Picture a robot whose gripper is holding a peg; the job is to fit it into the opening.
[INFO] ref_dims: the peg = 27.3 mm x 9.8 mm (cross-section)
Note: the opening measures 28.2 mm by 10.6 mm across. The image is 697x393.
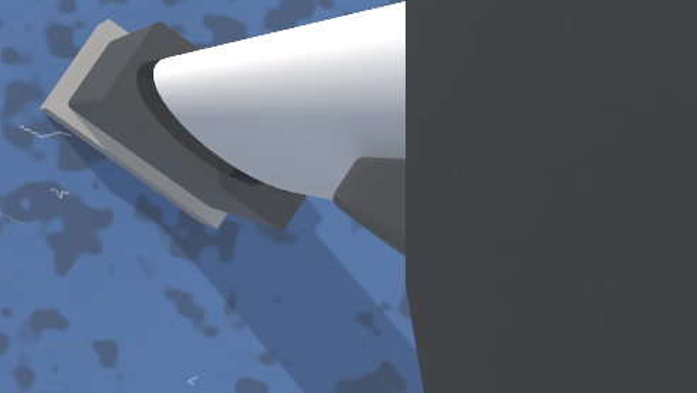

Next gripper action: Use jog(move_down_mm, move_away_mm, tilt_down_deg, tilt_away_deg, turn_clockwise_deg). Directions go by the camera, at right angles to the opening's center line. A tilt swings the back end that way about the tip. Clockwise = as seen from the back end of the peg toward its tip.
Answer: jog(0.1, 0.2, 0, 0, 0)
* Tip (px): (240, 125)
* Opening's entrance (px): (220, 126)
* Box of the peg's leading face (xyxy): [153, 58, 325, 192]
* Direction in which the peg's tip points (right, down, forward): [-0.15, 0.00, 0.99]
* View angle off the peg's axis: 17°
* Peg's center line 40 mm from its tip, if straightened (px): (366, 129)
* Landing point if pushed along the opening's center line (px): (219, 125)
